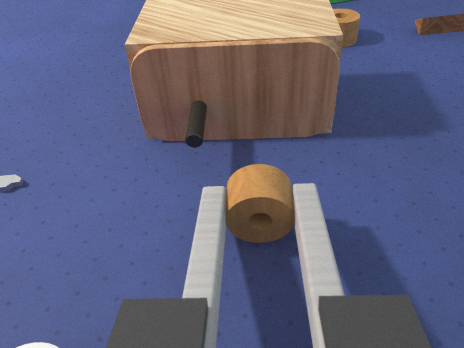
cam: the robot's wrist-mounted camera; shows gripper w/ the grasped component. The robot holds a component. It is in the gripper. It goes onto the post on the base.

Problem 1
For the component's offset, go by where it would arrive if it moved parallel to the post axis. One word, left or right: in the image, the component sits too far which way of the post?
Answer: right
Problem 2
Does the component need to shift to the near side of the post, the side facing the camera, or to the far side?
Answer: near
